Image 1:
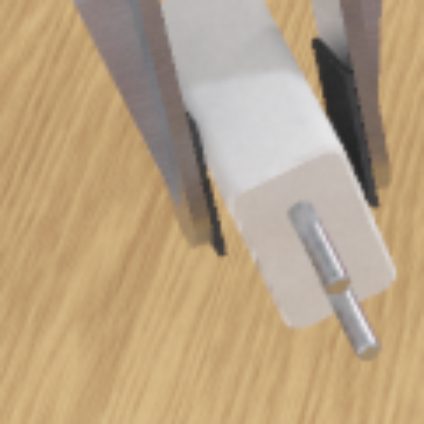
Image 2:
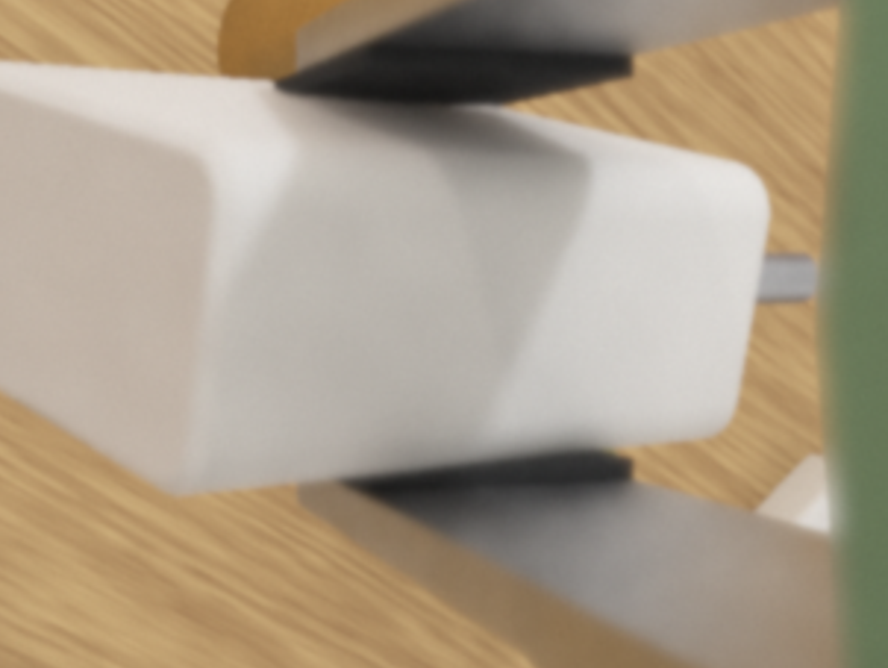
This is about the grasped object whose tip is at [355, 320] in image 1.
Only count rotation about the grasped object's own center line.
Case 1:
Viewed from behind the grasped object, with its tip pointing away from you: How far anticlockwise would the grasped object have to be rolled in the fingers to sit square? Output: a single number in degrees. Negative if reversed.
13
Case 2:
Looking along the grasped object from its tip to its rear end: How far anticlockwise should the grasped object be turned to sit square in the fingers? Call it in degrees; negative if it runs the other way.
-13
